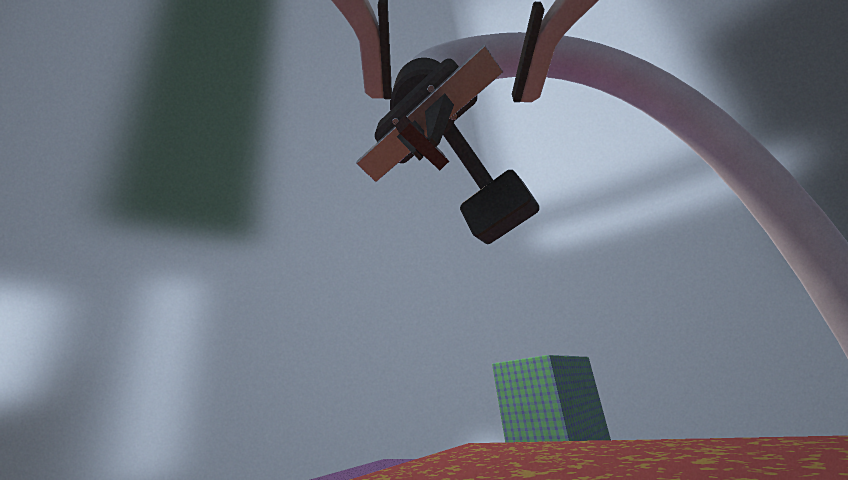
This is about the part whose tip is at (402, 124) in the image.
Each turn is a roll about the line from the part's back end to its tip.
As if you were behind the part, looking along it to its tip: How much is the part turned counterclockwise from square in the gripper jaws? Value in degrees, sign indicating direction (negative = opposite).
-9
